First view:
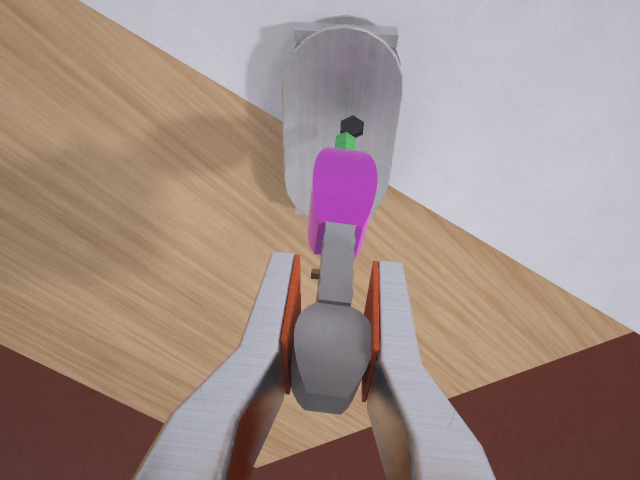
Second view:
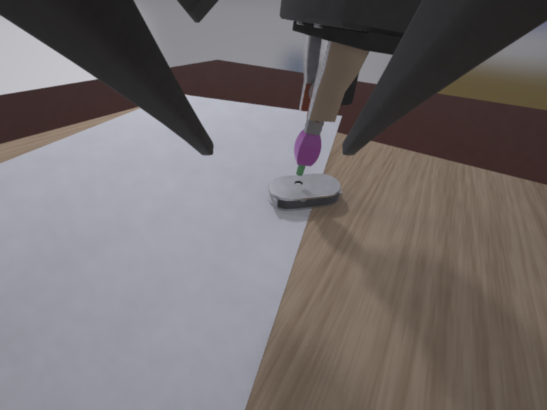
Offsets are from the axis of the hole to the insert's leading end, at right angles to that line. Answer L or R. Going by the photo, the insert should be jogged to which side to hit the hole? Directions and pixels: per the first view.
R
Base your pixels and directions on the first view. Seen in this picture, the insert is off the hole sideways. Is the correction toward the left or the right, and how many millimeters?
Toward the right, 1.7 mm
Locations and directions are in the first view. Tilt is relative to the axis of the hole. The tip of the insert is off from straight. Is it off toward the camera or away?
toward
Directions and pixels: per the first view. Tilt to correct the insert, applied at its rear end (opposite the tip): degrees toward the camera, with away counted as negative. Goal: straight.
10.0°
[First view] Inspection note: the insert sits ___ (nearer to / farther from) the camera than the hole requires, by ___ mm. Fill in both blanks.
Nearer to, 0.8 mm
